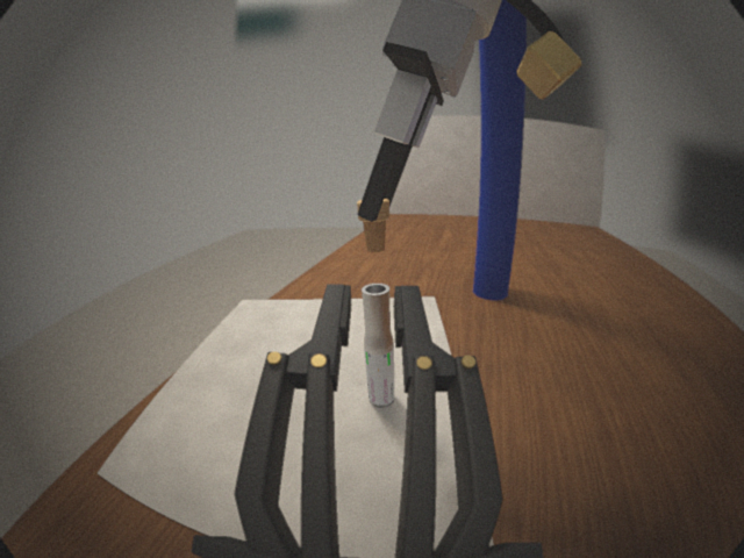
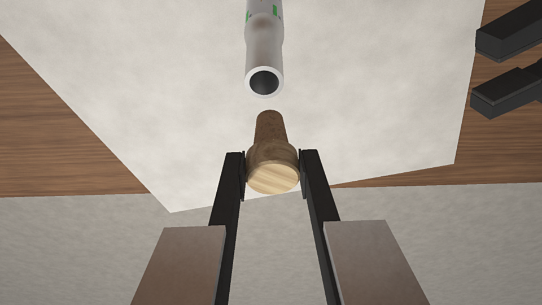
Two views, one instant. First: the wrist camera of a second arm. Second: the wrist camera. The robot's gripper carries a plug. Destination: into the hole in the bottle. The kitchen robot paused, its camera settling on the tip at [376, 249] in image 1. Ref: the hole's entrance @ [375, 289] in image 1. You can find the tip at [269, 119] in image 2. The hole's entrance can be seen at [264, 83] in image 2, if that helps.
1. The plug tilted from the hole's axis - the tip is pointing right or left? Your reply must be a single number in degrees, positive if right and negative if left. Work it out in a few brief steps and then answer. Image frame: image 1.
Tip at [376, 249]
20 mm back along its center line: [374, 223]
If it were straight, that would be at [374, 223]
The difference has a component of 0.2 px left
At about 1.37 px/mm, that's 0.2 / 1.37 = 0.1 mm
Its back end leans asin(0.1 / 20) = 0° that way
Answer: 0

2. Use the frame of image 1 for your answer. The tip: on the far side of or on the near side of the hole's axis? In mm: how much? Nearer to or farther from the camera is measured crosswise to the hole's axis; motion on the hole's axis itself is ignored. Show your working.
Image 1: tip at [376, 249], hole at [375, 289]
Image 2: tip at [269, 119], hole at [264, 83]
Let g be the gap along the axis, d the offset away from image 1's camera, and s the offset to the right in image 1
s ≈ 2.1 mm
In image 1 it looks 29.5 mm out along the axis: 0.91 g + 0.41 d = 29.5
In image 2 it looks 2.7 mm across the axis (right is positive): -0.94 d - 0.35 s = 2.7
Solving: g = 34.1 mm, d = -3.7 mm
Answer: Near side, 3.7 mm

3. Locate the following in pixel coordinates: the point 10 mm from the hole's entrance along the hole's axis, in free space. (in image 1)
[374, 277]

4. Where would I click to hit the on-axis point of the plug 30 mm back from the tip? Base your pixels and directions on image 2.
[272, 166]

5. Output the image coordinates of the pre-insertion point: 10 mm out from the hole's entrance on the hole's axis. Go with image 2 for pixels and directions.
[264, 94]

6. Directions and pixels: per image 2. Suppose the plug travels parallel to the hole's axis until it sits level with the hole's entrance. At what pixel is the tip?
[269, 78]

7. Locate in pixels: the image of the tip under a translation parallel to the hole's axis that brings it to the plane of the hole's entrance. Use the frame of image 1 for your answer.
[378, 290]
